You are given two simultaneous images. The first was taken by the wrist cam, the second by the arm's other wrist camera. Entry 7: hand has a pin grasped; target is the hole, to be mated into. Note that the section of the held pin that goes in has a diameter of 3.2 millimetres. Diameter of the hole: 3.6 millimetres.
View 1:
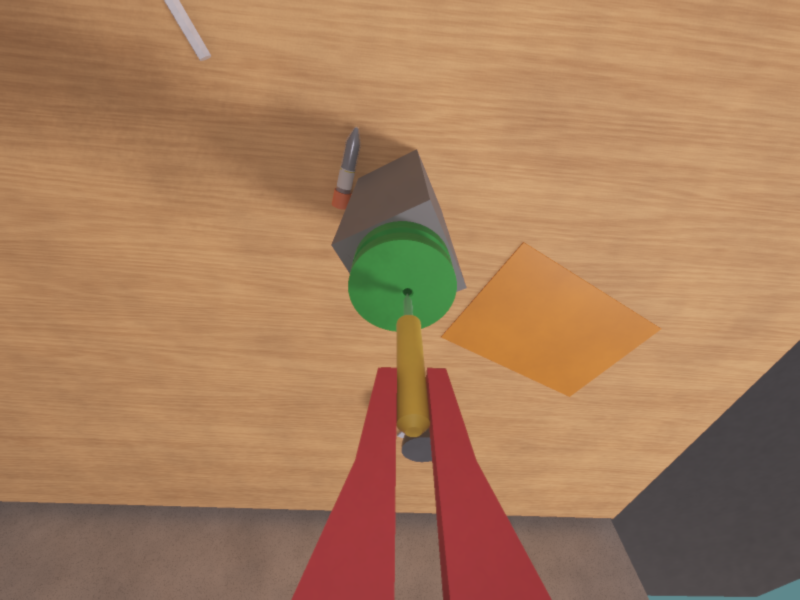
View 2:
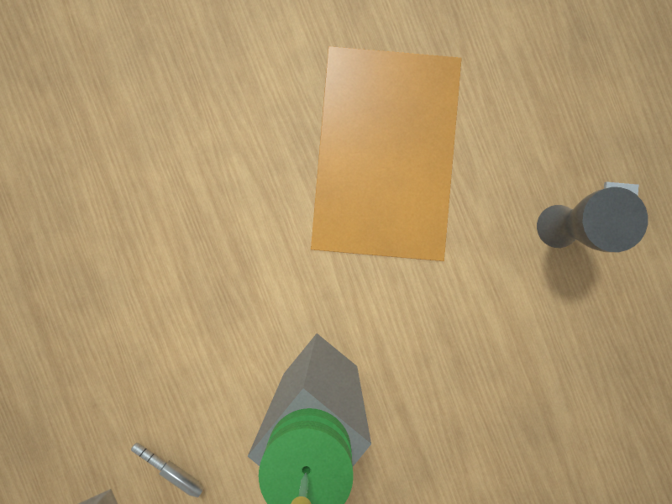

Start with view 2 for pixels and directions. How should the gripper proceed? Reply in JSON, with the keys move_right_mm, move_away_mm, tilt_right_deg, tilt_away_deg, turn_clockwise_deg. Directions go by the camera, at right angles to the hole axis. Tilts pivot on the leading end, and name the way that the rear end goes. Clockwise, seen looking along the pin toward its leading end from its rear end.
{"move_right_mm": 0.0, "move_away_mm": -0.1, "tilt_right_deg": 0, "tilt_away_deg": 0, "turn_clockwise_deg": 0}
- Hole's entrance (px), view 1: [407, 292]
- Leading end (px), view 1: [407, 294]
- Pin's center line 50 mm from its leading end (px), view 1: [412, 407]
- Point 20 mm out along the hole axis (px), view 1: [408, 326]
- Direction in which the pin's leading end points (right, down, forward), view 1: [-0.01, -0.56, 0.83]
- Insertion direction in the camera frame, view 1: [-0.01, -0.57, 0.83]
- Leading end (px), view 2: [305, 473]
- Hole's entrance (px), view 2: [306, 471]
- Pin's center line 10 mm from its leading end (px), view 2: [303, 491]
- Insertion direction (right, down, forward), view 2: [0.00, 0.00, 1.00]
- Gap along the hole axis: 1.1 mm
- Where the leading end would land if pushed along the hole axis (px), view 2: [306, 471]
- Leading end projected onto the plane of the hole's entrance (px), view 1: [407, 292]
